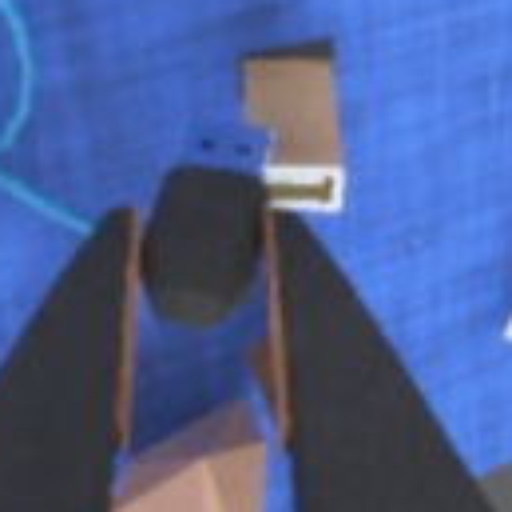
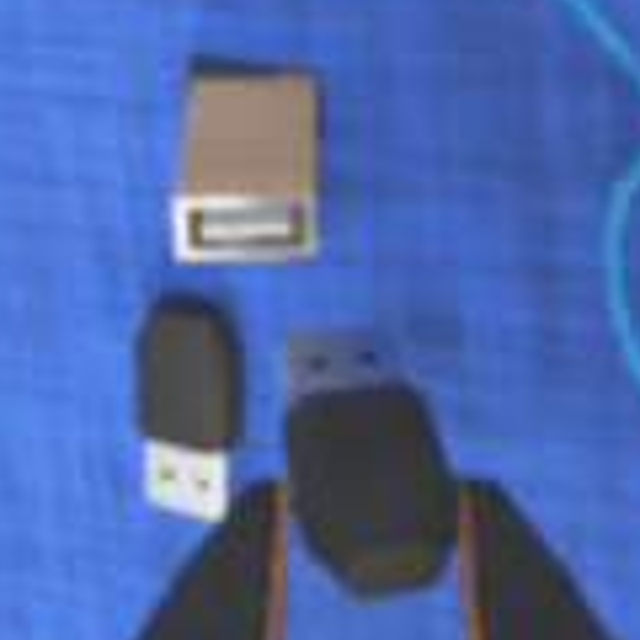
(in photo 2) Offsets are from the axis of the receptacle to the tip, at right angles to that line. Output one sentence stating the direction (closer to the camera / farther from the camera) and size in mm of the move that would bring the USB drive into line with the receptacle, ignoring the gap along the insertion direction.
Move it 12.0 mm closer to the camera.

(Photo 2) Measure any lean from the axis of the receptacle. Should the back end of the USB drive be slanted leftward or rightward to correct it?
It should be slanted leftward.

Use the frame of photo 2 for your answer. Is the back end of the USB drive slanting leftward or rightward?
It slants rightward.

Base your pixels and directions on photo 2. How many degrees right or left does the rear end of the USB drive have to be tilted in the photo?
9° left.

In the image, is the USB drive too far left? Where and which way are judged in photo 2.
No

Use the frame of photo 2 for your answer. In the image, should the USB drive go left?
Yes

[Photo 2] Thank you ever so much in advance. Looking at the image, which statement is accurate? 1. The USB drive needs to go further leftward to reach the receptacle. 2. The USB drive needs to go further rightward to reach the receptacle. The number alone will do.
1
